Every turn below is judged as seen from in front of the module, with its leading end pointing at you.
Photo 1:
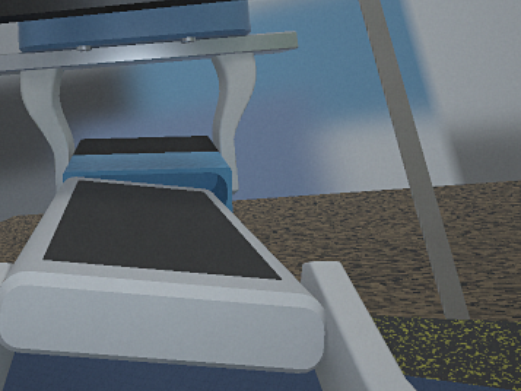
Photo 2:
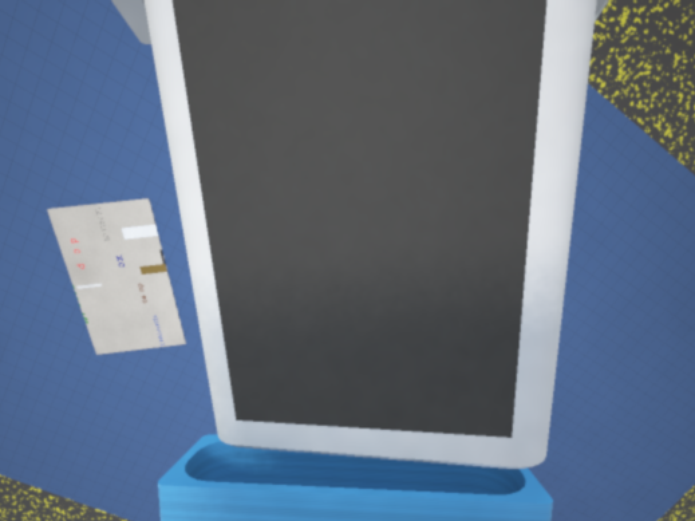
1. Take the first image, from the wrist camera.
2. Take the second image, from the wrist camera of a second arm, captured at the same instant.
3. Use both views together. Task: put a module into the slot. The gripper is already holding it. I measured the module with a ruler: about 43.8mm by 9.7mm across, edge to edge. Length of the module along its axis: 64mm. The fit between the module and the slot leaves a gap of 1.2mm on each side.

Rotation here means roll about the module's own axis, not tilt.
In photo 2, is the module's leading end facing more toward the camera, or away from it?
Away

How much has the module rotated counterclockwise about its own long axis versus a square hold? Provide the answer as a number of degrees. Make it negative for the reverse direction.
7

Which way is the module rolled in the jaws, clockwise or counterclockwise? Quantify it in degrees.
Counterclockwise, 7 deg
